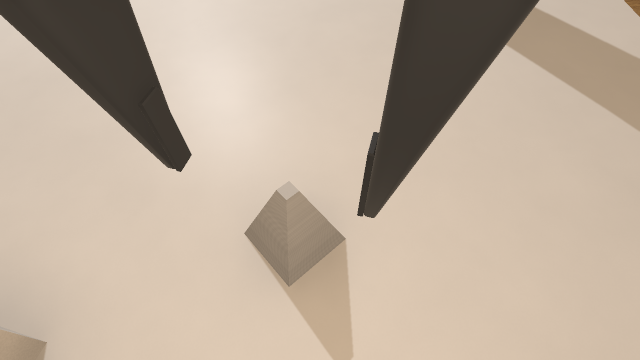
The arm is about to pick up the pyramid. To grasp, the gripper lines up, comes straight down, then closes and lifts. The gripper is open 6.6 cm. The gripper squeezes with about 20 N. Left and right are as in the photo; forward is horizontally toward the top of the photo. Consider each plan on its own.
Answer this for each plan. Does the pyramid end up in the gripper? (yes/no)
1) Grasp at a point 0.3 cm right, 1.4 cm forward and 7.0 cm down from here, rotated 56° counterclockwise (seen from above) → yes
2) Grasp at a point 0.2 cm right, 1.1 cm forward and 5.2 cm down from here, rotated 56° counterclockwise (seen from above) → yes
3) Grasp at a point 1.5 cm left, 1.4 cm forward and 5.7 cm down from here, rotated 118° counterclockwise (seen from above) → no
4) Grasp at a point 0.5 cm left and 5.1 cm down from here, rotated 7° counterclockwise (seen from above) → no
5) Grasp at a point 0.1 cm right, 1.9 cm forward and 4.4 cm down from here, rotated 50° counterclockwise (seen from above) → yes
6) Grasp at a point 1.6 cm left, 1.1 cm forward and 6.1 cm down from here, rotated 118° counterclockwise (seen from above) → no
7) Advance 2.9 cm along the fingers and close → no
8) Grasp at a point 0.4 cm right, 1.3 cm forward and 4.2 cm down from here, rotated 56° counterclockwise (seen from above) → yes
